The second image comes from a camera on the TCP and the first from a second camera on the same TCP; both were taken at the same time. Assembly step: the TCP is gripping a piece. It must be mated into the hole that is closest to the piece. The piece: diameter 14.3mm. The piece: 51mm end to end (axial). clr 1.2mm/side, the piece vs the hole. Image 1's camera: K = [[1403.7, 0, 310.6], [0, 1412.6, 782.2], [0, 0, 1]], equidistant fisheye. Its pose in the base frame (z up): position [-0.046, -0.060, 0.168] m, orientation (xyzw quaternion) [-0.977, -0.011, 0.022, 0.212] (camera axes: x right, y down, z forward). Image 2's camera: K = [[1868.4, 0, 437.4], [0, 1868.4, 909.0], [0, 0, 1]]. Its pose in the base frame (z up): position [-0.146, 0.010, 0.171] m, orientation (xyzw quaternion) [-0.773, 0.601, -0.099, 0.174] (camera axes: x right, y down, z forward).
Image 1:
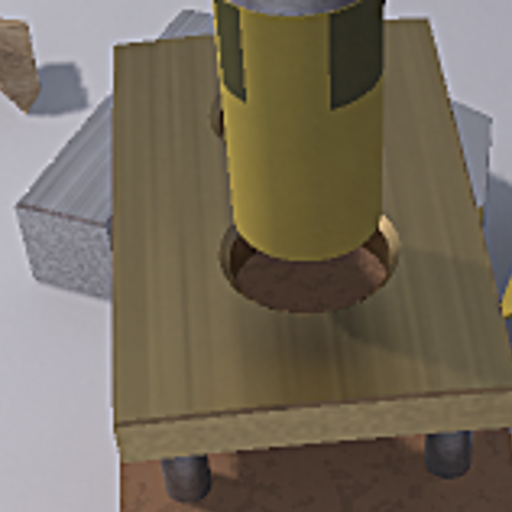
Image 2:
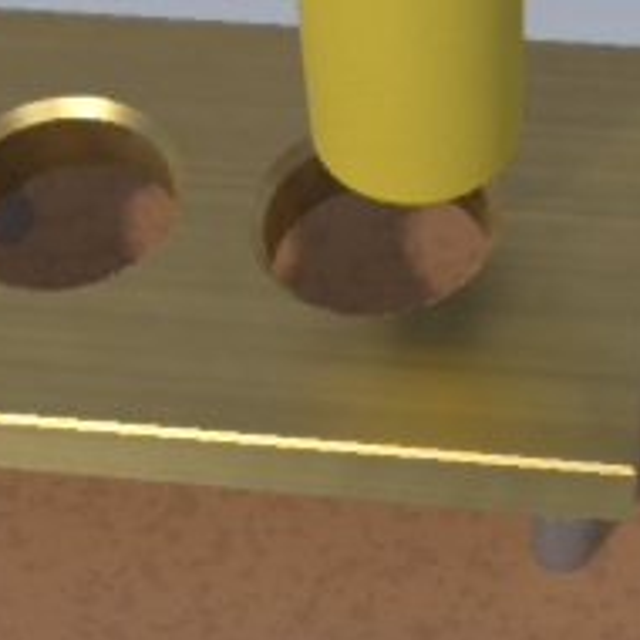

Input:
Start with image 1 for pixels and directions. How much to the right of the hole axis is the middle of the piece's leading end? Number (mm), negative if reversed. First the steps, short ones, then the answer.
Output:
Bottom at (307, 212), hole at (309, 249)
Gap along the axis ≈ 8.6 mm
Pushed straight in, it lands at (311, 274)
Its miss has a component of 0.5 px right
Scale that way ≈ 9.86 px/mm
Offset = 0.5 / 9.86 = 0.1 mm
So: +0.1

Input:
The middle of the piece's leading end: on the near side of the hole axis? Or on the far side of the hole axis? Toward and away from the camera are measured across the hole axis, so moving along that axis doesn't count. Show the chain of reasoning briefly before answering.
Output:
Image 1: bottom at (307, 212), hole at (309, 249)
Image 2: bottom at (416, 127), hole at (375, 214)
Let g be the gap along the axis, d the offset away from image 1's camera, and s the offset to the right in image 1
s ≈ 0.0 mm
In image 1 it looks 3.7 mm out along the axis: 0.72 g + 0.69 d = 3.7
In image 2 it looks 3.5 mm across the axis (right is positive): -0.96 d + 0.29 s = 3.5
Solving: g = 8.6 mm, d = -3.6 mm
So: near side
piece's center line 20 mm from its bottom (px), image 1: (300, 49)
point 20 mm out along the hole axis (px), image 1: (300, 97)
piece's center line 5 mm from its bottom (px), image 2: (413, 67)
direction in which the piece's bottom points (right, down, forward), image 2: [0.03, 0.39, 0.92]
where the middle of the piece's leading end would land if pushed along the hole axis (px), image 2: (424, 219)

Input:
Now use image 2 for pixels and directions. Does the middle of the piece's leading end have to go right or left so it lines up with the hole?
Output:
left

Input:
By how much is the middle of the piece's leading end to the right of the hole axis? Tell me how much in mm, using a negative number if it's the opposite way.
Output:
+3.5
